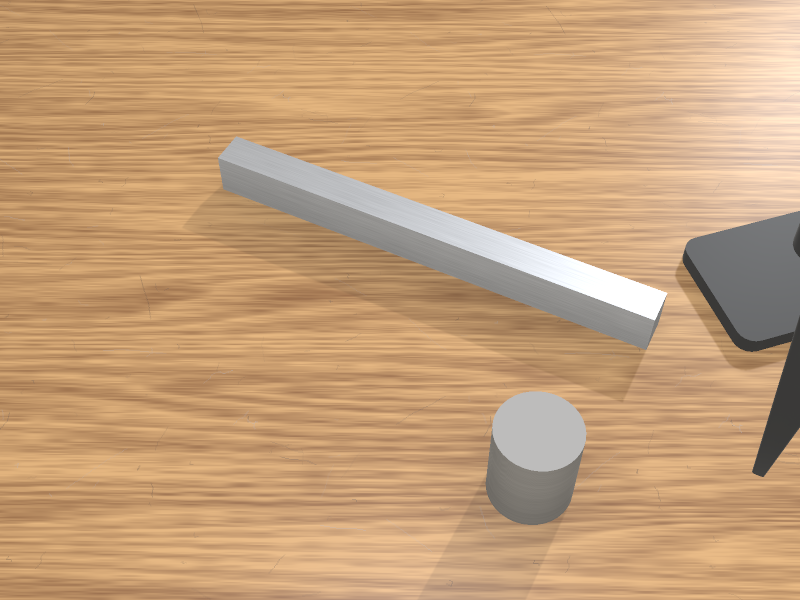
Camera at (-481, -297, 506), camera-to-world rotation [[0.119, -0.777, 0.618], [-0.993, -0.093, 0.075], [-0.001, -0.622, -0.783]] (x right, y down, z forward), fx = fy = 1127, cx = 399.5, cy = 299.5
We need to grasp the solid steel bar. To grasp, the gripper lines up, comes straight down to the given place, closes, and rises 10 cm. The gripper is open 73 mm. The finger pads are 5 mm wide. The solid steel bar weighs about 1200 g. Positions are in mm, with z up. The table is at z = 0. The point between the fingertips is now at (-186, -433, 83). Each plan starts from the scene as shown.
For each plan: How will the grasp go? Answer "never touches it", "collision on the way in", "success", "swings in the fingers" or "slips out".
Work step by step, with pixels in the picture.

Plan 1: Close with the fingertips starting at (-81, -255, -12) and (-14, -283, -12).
Open fingertips: (410, 312) and (468, 231)
Their height above the table: -12 mm
Way in: a finger hits the table at (412, 300).
Answer: collision on the way in

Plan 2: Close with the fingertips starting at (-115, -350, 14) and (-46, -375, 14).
Open fingertips: (578, 348) and (624, 256)
Their height above the table: 14 mm
Way in: clear.
The fingers overlap it by 13 mm from their tips.
Width at the pads: 20 mm
Once gripped, the pads press on it head-on.
Weight: about 1200 g
Center of mass: (430, 237), 106 mm horizontally from the middle of where it's gripped
That's more twist than the pads can resist.
Answer: swings in the fingers

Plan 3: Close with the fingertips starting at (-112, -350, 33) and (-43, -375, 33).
Open fingertips: (583, 322) and (630, 230)
Their height above the table: 33 mm
Way in: clear.
Between the pads: nothing. They close 6 mm short of it.
Answer: never touches it

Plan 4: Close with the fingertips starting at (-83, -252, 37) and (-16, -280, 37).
Open fingertips: (405, 258) and (466, 175)
Their height above the table: 37 mm
Way in: clear.
Between the pads: nothing. They close 10 mm short of it.
Answer: never touches it

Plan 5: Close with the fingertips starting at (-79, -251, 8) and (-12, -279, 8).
Open fingertips: (403, 287) and (463, 206)
Their height above the table: 8 mm
Way in: clear.
The fingers overlap it by 19 mm from their tips.
Width at the pads: 21 mm
Once gripped, the pads press on it head-on.
Weight: about 1200 g
Center of mass: (430, 237), 3 mm horizontally from the middle of where it's gripped
The pads can hold that.
Answer: success

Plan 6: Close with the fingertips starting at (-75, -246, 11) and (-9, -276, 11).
Open fingertips: (395, 278) and (458, 198)
Their height above the table: 11 mm
Way in: clear.
The fingers overlap it by 16 mm from their tips.
Width at the pads: 20 mm
Once gripped, the pads press on it about 5° from head-on.
Weight: about 1200 g
Center of mass: (430, 237), 3 mm horizontally from the middle of where it's gripped
The pads can hold that.
Answer: success

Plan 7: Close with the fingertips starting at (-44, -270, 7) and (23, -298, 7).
Open fingertips: (443, 245) and (498, 169)
Their height above the table: 7 mm
Way in: a finger hits the solid steel bar at (440, 222).
Answer: collision on the way in

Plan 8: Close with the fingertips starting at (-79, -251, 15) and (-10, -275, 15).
Open fingertips: (404, 279) and (457, 195)
Their height above the table: 15 mm
Way in: clear.
The fingers overlap it by 12 mm from their tips.
Width at the pads: 20 mm
Once gripped, the pads press on it head-on.
Weight: about 1200 g
Center of mass: (430, 237), 1 mm horizontally from the middle of where it's gripped
The pads can hold that.
Answer: success
